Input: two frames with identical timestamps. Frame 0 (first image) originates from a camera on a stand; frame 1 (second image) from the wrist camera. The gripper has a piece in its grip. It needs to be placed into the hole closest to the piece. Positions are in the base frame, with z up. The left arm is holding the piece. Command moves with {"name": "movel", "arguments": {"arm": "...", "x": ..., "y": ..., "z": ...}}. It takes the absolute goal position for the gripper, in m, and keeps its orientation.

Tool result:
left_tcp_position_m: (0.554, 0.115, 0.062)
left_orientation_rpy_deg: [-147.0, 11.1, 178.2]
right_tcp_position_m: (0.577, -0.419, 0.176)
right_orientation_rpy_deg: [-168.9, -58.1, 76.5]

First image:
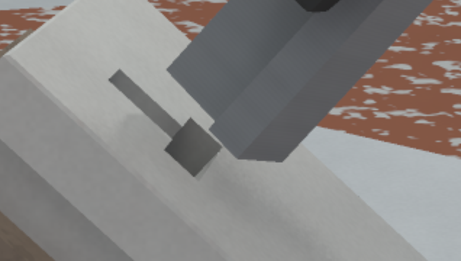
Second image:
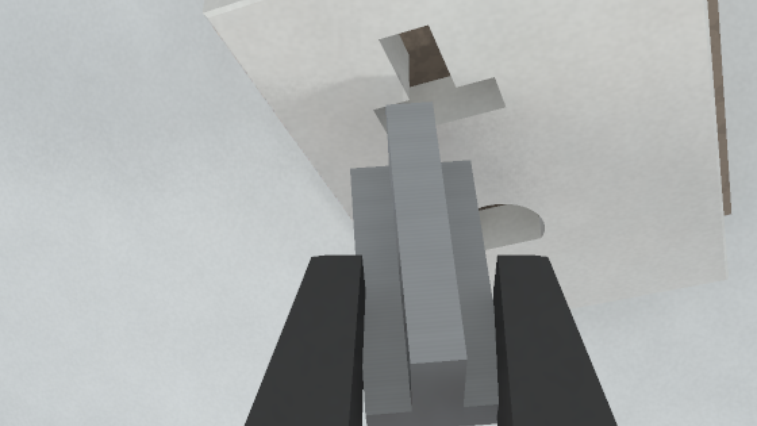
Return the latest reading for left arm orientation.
[-147.0, 11.1, 178.2]

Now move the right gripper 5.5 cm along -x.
{"name": "movel", "arguments": {"arm": "right", "x": 0.522, "y": -0.419, "z": 0.176}}
